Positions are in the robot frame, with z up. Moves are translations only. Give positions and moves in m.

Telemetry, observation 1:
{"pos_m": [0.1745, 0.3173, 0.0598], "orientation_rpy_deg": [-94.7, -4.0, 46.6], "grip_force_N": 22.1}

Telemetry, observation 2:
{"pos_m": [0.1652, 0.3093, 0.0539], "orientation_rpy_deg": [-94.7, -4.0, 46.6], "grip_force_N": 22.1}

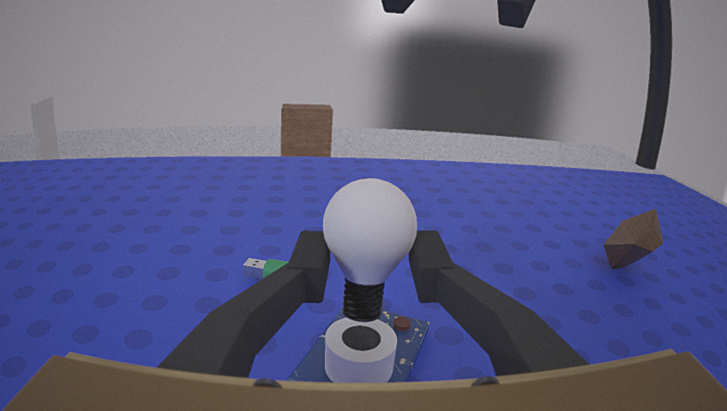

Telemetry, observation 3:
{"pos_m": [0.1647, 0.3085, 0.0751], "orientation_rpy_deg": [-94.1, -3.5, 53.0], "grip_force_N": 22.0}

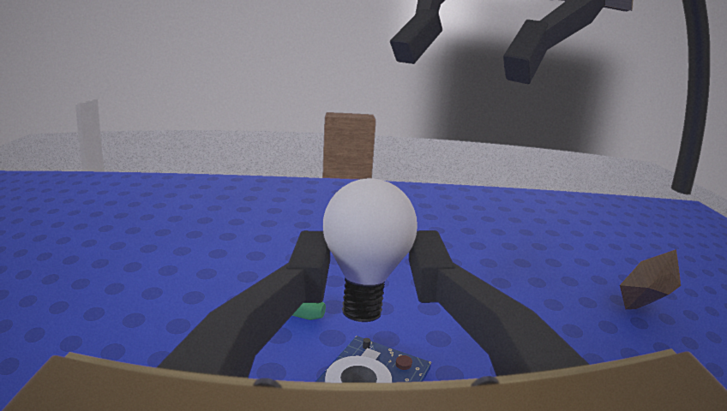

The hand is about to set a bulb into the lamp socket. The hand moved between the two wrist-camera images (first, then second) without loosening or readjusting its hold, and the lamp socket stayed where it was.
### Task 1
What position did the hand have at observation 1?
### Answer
[0.1745, 0.3173, 0.0598]
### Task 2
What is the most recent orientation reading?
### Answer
[-94.1, -3.5, 53.0]
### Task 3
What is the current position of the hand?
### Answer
[0.1647, 0.3085, 0.0751]
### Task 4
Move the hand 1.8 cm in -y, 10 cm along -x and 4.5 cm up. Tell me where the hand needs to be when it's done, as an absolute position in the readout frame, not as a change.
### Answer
[0.0647, 0.2905, 0.1201]
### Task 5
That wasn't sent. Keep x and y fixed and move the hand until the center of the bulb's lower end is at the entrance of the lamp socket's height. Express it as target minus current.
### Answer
[0.0000, 0.0000, -0.0331]
